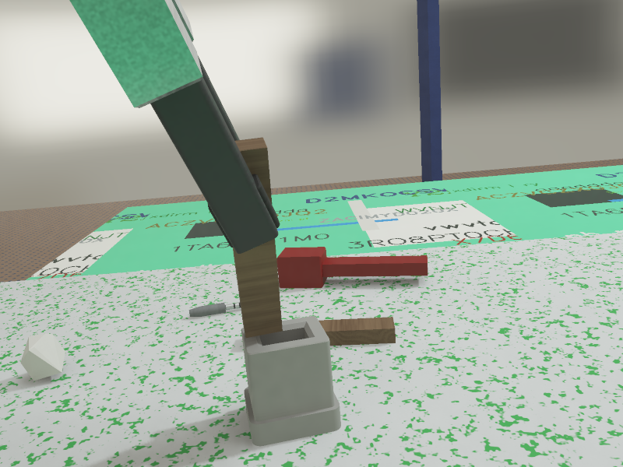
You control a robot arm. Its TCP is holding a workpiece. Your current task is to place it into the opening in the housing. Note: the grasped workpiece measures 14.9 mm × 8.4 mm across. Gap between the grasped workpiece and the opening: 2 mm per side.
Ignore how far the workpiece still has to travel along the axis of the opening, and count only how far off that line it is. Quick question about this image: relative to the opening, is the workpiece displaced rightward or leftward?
It's displaced leftward.
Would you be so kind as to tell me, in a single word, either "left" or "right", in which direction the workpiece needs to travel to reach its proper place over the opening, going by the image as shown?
right
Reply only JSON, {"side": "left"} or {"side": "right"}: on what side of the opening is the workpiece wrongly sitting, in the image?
{"side": "left"}
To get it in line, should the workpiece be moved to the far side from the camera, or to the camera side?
To the camera side, 2.2 mm.
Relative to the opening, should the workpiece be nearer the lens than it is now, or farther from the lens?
Nearer
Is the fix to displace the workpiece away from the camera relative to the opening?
No
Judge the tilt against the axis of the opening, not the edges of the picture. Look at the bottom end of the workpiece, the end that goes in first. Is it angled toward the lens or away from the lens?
away
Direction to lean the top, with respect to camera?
Away from the camera.
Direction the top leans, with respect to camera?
Toward the camera.
